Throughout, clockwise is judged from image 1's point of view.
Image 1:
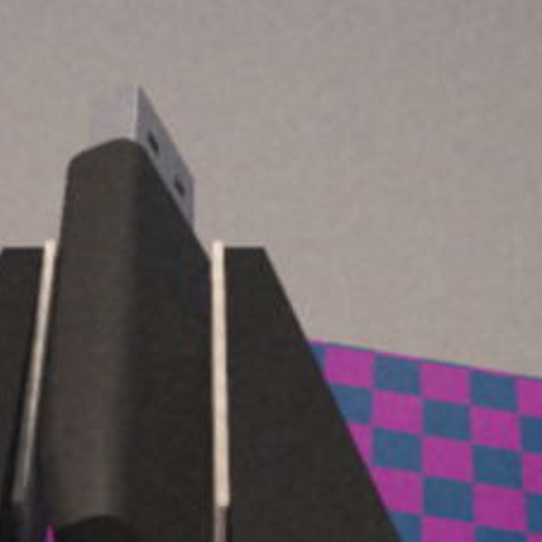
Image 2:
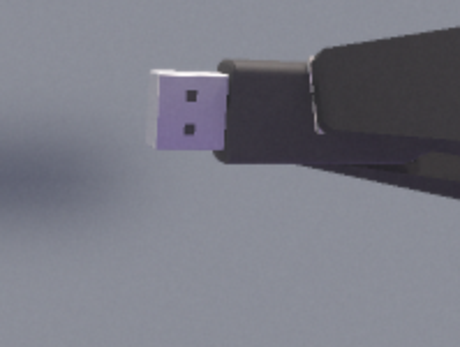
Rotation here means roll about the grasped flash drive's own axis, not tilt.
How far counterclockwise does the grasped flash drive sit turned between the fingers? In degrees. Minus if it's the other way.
25

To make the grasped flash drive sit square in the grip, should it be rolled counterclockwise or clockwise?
Clockwise
